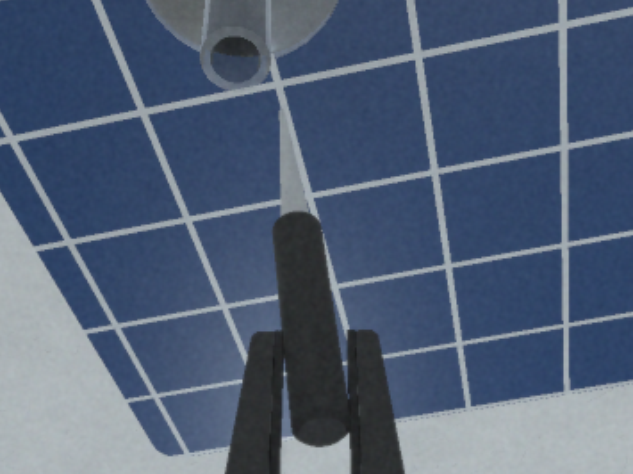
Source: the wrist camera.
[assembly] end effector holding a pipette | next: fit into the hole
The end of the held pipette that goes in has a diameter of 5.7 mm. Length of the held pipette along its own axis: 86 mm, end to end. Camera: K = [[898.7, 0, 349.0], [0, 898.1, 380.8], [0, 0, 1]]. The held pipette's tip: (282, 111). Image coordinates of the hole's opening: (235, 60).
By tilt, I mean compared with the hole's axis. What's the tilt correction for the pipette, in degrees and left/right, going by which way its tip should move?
3° right

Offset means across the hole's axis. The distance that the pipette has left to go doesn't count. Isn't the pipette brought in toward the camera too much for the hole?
No

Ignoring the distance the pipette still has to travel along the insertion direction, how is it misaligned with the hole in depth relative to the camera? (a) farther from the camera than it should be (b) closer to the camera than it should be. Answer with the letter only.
a
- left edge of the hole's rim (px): (210, 58)
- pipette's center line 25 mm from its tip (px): (291, 183)
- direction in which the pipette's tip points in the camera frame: [-0.12, -0.75, 0.65]
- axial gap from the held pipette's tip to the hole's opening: 8.1 mm
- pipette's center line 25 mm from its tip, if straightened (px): (283, 183)
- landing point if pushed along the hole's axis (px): (281, 90)
